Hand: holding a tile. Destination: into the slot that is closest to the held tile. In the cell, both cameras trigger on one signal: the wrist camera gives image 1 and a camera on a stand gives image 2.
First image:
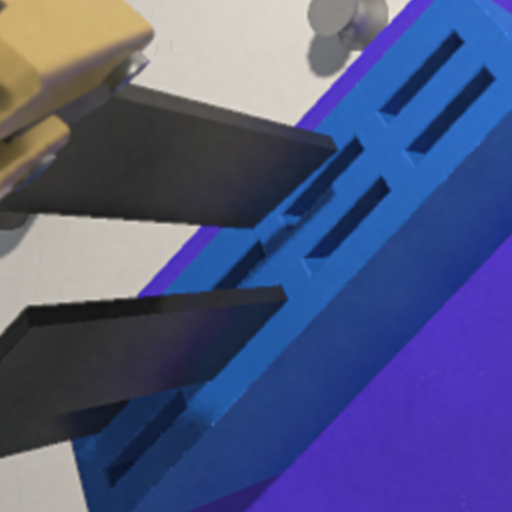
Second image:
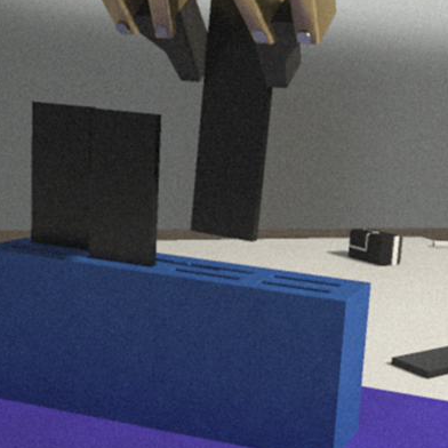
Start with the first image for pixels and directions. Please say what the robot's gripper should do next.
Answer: Tilt the tile's tail end 2 degrees toward the bottom of the picture, pivoting on its tip. Turn it 4 degrees anticlockwise, as seen from its tail end. Move the tile 0.0006 m toward the top of the picture and 0.0034 m away from the viewer. Then push it straight in.
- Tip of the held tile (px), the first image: (292, 182)
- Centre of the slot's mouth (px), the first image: (321, 182)
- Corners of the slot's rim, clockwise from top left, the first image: (354, 135), (363, 149), (287, 230), (279, 215)
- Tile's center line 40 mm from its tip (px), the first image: (120, 155)
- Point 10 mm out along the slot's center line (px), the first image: (290, 179)
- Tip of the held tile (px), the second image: (223, 236)
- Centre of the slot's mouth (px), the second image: (220, 268)
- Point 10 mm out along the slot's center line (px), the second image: (221, 241)
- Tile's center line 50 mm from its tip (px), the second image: (236, 95)
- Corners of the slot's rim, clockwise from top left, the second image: (185, 264), (191, 262), (254, 271), (250, 273)
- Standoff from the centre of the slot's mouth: 0.0126 m
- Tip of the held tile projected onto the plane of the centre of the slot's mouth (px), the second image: (221, 270)
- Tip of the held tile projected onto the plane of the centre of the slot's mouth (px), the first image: (332, 186)

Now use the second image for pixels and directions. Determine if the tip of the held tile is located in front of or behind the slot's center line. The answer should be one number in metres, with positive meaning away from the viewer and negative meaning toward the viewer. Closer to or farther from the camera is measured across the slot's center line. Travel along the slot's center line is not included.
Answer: -0.0034

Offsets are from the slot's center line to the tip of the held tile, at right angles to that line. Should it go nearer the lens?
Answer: No

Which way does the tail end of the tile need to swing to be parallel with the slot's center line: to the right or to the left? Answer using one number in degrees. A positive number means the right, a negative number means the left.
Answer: -2

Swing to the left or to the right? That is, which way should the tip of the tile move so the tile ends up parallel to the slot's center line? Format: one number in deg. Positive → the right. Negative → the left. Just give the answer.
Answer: 2
